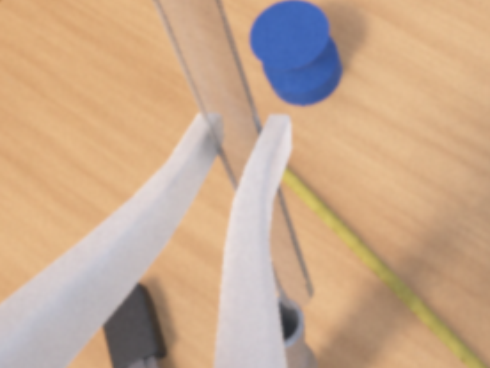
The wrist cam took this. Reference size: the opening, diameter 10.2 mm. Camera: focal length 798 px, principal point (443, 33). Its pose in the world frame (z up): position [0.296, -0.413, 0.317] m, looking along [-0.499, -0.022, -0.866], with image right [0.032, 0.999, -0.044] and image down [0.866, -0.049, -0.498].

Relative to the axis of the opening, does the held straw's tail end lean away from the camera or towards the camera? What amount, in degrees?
Towards, 1°

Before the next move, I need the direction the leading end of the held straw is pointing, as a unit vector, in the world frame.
[0.12, -0.06, -0.99]

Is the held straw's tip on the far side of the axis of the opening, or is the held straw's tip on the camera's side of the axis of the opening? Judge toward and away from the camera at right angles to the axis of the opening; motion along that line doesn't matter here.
Far side

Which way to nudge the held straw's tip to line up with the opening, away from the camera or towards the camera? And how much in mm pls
Towards, 2.0 mm

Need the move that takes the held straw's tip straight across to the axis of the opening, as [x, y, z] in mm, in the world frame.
[2.7, -4.5, 1.2]

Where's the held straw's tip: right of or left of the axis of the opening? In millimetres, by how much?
Right, 5.0 mm

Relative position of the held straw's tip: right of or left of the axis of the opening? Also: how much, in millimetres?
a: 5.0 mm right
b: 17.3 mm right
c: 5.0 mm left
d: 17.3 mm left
a

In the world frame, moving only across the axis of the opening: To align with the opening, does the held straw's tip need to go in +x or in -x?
+x

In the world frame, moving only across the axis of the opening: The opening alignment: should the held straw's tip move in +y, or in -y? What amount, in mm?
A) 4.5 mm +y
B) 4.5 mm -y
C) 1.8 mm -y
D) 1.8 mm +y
B

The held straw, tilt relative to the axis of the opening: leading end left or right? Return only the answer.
Right

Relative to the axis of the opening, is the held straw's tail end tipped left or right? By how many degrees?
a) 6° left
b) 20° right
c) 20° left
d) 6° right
a

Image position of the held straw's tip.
(296, 292)

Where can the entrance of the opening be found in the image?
(277, 321)

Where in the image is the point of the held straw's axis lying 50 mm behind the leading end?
(261, 198)

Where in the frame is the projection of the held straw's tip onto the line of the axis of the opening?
(275, 303)

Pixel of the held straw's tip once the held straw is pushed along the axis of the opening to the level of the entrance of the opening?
(297, 310)

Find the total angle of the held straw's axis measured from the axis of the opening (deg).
6°
